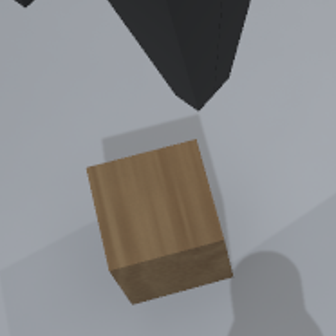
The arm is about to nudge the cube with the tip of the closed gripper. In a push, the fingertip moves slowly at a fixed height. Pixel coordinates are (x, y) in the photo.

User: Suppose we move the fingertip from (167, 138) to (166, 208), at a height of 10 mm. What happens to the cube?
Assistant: It slides along with almost no turn.

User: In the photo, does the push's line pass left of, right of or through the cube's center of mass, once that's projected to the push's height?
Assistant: Through it

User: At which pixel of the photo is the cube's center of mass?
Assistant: (163, 224)

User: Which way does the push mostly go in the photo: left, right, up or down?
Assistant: down
